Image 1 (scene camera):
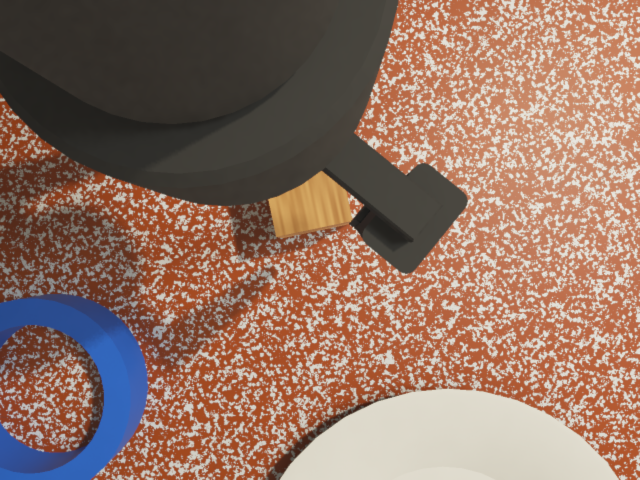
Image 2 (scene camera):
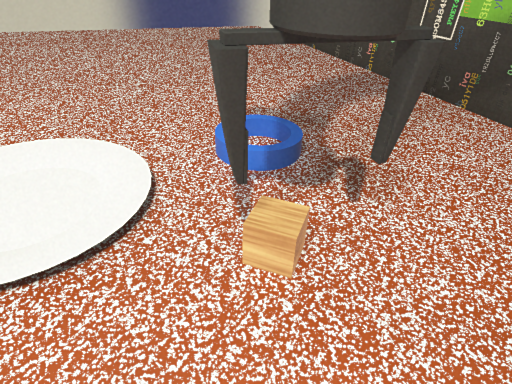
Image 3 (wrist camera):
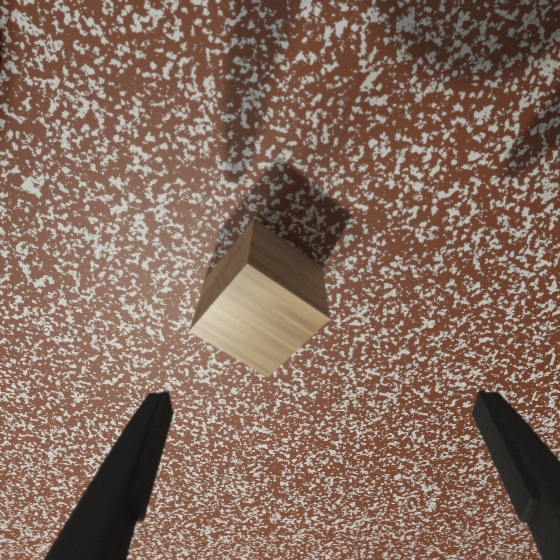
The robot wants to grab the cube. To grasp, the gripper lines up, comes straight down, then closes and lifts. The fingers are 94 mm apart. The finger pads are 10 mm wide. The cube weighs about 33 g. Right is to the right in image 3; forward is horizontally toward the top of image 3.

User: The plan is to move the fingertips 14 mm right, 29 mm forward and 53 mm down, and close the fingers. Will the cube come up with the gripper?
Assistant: No

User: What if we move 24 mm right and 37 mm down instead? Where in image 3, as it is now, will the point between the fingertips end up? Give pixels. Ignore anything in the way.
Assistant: (379, 329)

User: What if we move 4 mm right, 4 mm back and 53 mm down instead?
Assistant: (322, 313)

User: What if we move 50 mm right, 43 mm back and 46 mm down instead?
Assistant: (422, 393)
